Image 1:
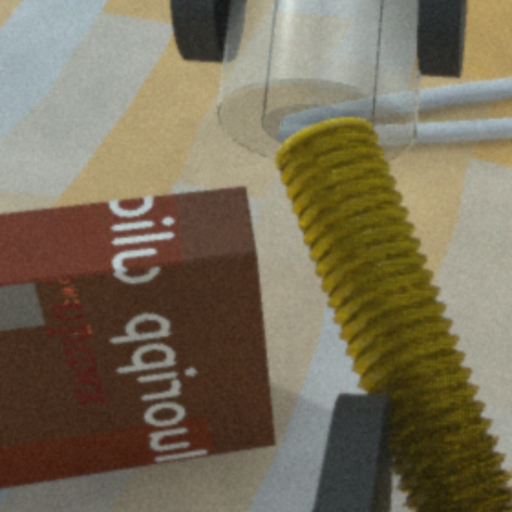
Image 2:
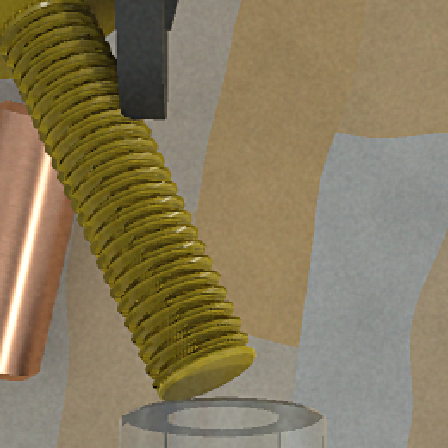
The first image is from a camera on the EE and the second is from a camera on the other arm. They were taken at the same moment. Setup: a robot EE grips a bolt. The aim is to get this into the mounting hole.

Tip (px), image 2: (208, 378)
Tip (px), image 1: (323, 142)
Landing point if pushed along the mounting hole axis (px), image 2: (208, 410)
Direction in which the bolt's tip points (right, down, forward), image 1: [-0.37, -0.89, 0.26]
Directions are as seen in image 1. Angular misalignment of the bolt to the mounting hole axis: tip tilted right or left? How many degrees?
Left, 24 degrees
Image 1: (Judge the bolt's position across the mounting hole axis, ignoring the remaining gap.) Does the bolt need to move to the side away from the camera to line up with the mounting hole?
Yes
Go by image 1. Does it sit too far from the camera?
No.
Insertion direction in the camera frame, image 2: [0.01, 0.98, -0.21]
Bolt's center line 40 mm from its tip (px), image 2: (40, 17)
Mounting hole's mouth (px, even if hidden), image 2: (222, 418)
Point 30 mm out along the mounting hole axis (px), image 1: (288, 437)
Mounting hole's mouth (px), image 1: (317, 129)
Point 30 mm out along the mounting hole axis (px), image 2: (220, 115)
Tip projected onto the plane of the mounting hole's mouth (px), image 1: (326, 113)
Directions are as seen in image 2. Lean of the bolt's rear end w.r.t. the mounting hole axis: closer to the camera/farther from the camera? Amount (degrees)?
Farther, 3 degrees
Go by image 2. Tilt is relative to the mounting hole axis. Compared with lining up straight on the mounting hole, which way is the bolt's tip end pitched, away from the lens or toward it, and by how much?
Toward the lens, 3°
